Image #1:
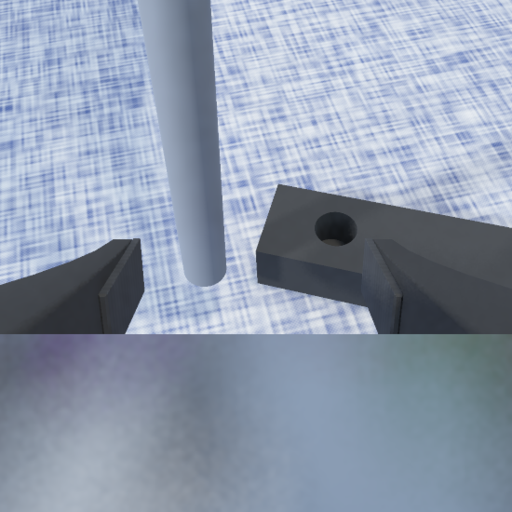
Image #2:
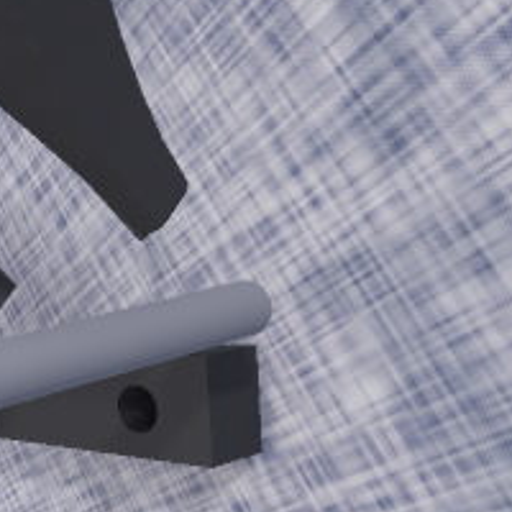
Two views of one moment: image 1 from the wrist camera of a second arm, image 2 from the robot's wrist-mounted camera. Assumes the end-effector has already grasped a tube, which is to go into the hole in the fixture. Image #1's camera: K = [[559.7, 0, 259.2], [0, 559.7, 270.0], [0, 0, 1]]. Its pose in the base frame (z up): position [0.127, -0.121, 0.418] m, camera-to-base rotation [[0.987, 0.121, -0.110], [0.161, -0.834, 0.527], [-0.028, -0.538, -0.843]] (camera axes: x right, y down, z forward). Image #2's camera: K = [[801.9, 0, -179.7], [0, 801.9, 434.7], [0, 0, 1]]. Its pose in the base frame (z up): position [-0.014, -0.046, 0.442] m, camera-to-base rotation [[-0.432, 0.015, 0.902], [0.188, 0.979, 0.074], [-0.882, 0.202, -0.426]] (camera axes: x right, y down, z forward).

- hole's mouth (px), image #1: (335, 228)
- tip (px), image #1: (205, 268)
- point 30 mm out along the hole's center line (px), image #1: (346, 153)
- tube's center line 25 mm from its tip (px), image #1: (198, 207)
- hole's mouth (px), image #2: (136, 409)
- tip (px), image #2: (245, 308)
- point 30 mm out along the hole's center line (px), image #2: (43, 433)
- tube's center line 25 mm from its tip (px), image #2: (156, 331)
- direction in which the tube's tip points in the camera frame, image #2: [0.89, -0.24, 0.39]
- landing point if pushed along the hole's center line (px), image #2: (251, 307)
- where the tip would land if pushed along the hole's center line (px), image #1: (205, 272)

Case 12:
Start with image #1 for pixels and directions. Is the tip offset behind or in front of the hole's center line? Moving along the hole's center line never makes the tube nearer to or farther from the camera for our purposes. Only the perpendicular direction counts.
in front

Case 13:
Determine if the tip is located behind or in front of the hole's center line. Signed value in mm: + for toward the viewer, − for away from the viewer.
14

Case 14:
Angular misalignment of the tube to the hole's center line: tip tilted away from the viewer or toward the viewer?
toward

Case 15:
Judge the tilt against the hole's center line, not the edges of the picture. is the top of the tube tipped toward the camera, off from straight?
no

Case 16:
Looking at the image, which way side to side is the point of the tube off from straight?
Left

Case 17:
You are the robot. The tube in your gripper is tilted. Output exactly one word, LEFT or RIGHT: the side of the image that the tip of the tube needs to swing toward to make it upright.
RIGHT
